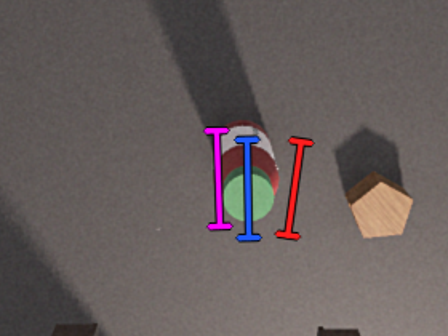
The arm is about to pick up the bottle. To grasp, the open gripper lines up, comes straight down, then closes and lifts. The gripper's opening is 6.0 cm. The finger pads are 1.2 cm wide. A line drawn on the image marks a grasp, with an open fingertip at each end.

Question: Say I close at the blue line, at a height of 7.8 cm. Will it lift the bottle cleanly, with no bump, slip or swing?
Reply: Yes
